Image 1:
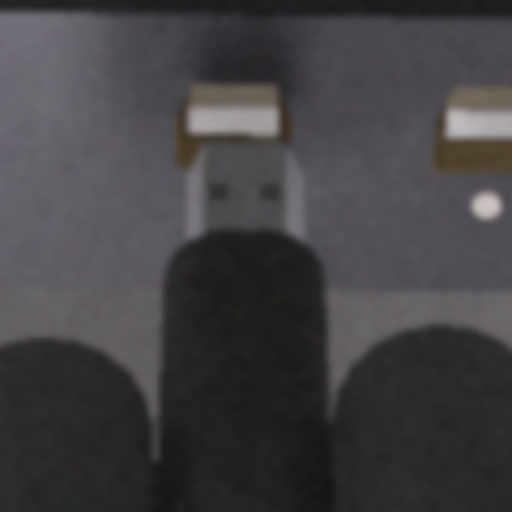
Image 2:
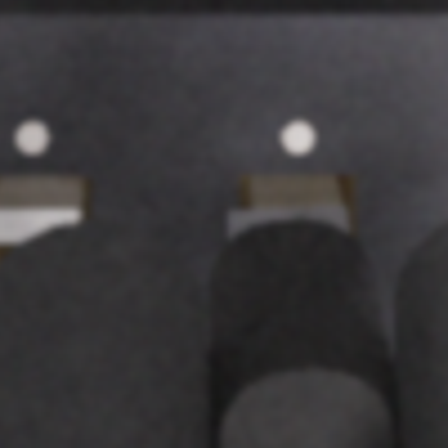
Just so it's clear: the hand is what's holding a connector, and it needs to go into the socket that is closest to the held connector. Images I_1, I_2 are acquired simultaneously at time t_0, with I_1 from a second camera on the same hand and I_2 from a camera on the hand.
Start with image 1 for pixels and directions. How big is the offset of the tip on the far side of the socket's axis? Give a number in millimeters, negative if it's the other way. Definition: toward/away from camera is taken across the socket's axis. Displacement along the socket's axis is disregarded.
-0.3

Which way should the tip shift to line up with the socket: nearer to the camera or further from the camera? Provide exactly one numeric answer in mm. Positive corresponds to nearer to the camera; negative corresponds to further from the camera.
-0.3

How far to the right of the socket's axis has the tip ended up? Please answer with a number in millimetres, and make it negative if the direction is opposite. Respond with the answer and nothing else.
0.9

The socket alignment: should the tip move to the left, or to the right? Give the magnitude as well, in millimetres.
0.9 mm left
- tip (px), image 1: (245, 182)
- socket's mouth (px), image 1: (233, 127)
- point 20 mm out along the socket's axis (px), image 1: (231, 312)
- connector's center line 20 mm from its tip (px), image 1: (244, 379)
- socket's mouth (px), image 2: (297, 228)
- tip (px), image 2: (287, 259)
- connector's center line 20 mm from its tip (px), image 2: (296, 350)
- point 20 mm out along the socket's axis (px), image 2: (307, 311)
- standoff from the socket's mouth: 6.7 mm
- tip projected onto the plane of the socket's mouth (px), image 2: (284, 232)
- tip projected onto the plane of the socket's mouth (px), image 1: (246, 124)
